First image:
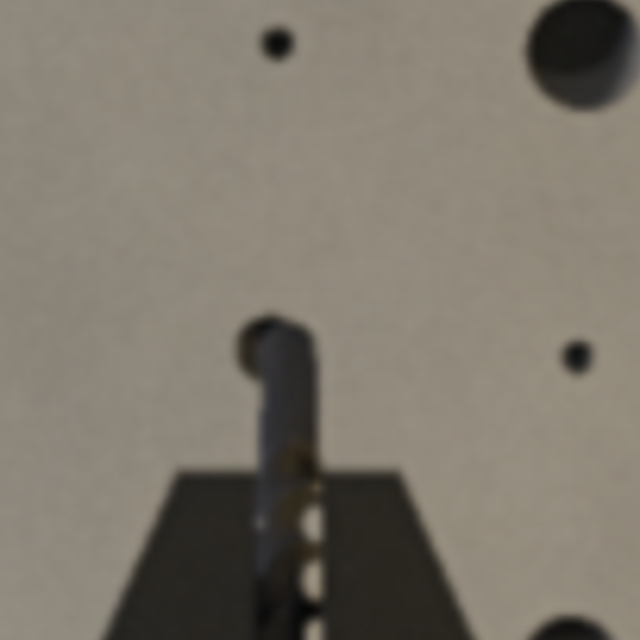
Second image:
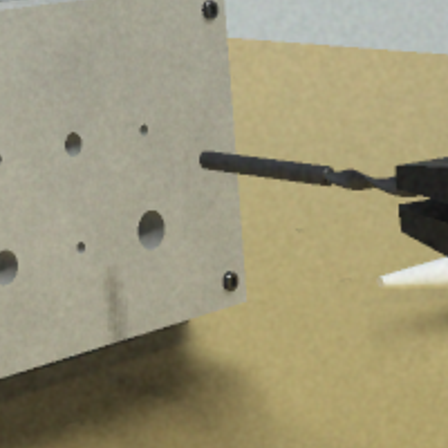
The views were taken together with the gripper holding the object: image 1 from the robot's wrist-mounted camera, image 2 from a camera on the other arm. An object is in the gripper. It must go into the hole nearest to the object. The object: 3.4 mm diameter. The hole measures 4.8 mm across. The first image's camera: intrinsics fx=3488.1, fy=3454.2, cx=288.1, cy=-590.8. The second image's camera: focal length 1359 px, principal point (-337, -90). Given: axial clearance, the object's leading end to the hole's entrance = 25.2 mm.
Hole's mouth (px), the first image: (269, 349)
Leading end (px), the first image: (289, 348)
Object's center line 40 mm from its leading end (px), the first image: (289, 563)
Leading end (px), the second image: (204, 159)
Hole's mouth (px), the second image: (73, 144)
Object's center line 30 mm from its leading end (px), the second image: (357, 180)
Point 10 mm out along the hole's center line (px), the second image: (113, 149)
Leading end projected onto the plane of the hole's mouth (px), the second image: (97, 145)
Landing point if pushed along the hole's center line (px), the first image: (289, 250)
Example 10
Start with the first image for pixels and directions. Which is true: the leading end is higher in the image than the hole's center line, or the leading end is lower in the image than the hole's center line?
Higher
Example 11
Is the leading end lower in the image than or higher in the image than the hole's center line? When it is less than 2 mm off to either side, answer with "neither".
Higher
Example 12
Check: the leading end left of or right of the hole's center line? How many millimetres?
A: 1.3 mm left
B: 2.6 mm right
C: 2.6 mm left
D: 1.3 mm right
D
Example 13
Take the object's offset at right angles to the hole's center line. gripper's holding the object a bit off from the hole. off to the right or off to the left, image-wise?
to the right
